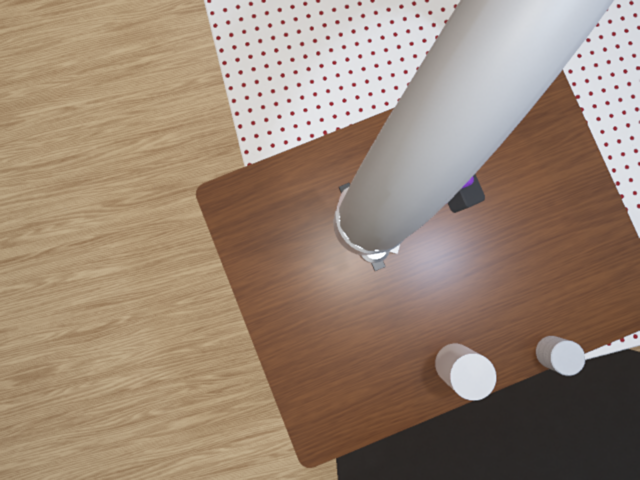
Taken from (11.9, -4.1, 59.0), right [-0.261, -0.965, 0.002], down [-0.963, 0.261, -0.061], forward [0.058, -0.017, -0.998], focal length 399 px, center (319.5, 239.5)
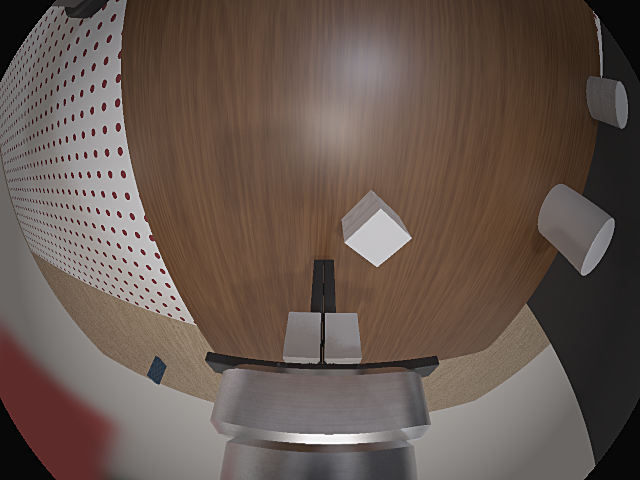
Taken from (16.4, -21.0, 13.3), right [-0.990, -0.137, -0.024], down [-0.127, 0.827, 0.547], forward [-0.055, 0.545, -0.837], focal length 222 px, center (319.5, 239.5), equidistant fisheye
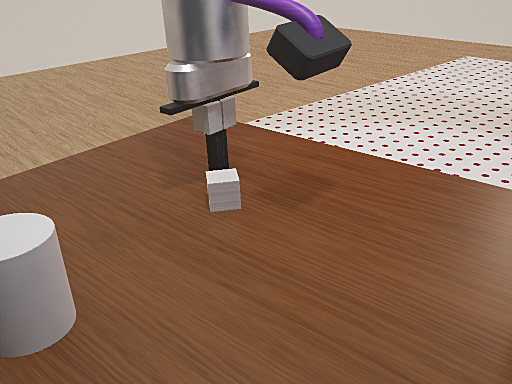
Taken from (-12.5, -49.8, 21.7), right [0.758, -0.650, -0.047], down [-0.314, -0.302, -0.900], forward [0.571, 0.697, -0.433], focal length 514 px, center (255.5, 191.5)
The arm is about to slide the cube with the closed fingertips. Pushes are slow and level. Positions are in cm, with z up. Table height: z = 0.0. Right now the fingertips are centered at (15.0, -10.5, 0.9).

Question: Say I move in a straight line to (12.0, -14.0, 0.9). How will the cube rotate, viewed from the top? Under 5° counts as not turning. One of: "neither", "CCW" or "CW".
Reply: CCW
